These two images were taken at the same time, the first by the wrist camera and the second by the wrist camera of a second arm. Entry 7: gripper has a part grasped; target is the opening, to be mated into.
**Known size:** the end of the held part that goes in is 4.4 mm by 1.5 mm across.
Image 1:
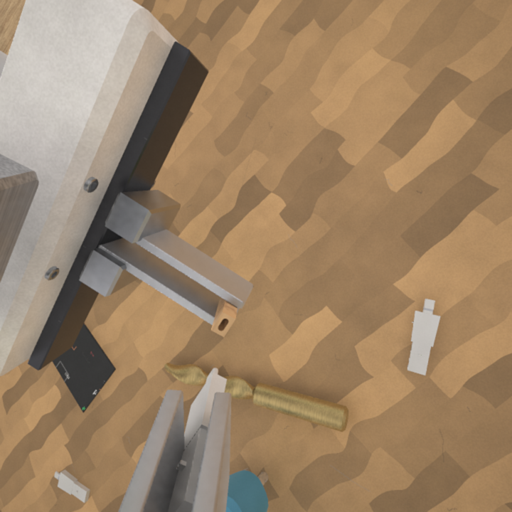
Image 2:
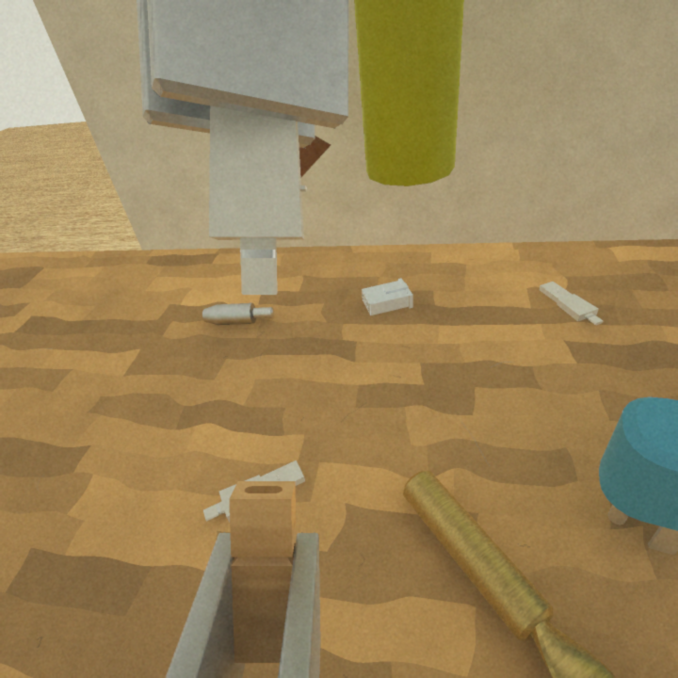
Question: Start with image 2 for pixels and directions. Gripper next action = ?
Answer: It's lined up and straight, so guide it straight in.
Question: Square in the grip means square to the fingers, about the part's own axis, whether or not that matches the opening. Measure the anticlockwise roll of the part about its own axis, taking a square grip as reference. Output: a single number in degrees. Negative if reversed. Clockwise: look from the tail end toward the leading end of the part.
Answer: -29
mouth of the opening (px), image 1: (223, 324)
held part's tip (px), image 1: (212, 374)
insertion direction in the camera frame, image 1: [0.02, -0.30, 0.95]
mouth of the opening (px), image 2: (263, 489)
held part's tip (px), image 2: (259, 294)
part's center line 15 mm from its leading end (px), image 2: (256, 167)
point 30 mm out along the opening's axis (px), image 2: (258, 255)
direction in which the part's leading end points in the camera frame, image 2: [0.00, 0.99, 0.13]
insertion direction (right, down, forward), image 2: [0.00, 0.99, 0.13]
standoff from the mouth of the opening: 25.2 mm
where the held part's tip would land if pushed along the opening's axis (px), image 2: (264, 489)
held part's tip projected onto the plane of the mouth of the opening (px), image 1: (223, 325)
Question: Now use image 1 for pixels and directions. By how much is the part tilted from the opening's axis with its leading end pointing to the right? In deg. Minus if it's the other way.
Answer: 0
